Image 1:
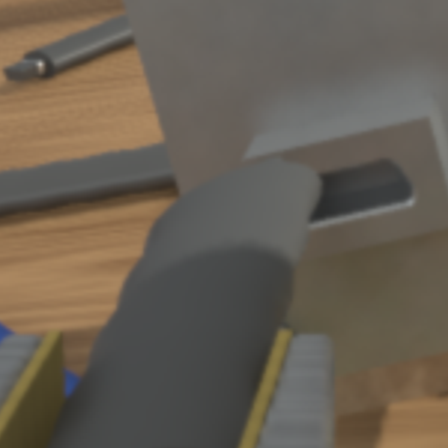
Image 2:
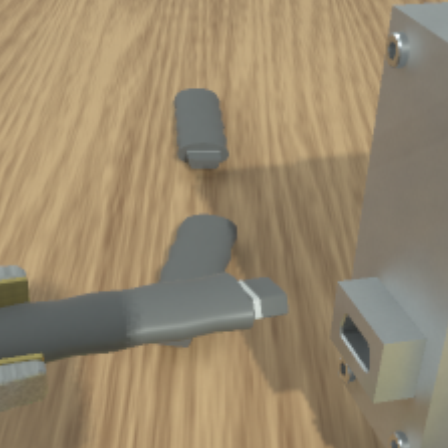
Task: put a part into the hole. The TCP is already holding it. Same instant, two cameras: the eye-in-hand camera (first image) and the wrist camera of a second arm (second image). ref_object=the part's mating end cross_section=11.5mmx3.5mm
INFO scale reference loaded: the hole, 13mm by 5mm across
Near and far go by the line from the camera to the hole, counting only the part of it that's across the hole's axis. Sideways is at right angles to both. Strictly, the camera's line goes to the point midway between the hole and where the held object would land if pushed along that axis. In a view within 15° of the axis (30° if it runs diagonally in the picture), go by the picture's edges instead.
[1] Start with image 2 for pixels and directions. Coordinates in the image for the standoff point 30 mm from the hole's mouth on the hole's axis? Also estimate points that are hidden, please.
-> [192, 362]
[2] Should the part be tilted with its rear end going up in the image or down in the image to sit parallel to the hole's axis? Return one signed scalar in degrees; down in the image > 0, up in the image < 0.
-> -2
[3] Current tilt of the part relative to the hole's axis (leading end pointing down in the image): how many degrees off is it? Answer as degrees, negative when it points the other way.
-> -2
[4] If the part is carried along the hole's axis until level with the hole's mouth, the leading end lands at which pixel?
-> [344, 285]
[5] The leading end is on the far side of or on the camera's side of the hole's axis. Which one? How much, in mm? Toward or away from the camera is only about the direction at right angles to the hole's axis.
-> 2 mm to the far side
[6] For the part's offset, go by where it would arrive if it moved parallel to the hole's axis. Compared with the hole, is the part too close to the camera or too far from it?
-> Too far
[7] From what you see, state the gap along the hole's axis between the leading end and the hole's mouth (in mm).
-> 13
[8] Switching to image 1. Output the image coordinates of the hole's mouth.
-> [350, 192]
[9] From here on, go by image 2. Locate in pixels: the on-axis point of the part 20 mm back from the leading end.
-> [168, 311]
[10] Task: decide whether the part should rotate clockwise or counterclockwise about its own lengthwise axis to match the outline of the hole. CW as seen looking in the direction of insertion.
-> clockwise
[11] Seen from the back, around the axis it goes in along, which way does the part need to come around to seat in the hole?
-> Clockwise
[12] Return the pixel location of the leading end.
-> [276, 293]
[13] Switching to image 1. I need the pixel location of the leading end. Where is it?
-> [244, 187]
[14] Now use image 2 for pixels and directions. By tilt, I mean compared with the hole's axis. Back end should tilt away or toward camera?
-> away
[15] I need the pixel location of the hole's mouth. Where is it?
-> [355, 340]
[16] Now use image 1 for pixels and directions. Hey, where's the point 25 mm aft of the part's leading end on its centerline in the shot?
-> [204, 290]
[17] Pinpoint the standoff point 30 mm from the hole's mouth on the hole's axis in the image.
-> [308, 310]
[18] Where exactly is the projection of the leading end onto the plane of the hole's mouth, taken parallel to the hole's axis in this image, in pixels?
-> [266, 145]
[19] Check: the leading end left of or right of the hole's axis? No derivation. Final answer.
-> left
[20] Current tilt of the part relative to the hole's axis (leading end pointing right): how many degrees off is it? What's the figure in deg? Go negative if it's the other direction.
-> -3
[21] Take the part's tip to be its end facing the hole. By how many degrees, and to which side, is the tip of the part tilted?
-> 3° to the left
